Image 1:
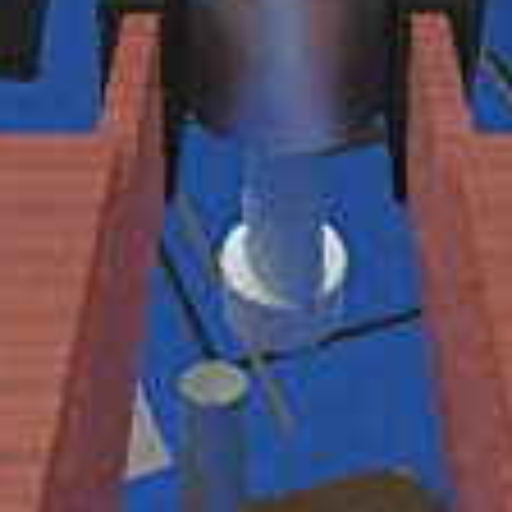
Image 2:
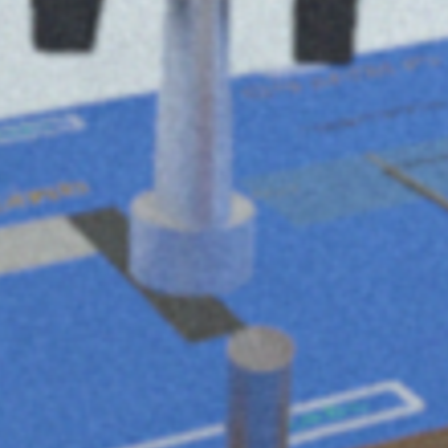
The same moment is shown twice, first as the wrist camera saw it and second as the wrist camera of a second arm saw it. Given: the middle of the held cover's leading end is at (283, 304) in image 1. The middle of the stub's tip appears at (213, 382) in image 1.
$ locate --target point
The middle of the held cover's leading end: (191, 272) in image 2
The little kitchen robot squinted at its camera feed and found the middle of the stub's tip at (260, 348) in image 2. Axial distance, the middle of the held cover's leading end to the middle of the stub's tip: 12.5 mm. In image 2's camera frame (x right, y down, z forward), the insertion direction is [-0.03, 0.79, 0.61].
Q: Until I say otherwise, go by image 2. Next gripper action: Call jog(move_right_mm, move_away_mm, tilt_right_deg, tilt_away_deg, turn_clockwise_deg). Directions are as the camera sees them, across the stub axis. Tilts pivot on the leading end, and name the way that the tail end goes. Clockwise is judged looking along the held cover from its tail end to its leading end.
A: jog(9.5, -0.3, 0, -16, 0)
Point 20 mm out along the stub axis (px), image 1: (210, 255)
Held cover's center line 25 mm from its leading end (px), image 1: (284, 169)
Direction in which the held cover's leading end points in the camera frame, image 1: [-0.01, 0.79, 0.62]
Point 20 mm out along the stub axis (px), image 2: (266, 229)
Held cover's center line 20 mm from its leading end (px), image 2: (194, 126)
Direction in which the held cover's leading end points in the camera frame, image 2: [-0.03, 0.93, 0.37]
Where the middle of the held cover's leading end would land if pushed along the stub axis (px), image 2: (190, 344)
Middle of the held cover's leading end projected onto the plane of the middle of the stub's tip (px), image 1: (283, 382)
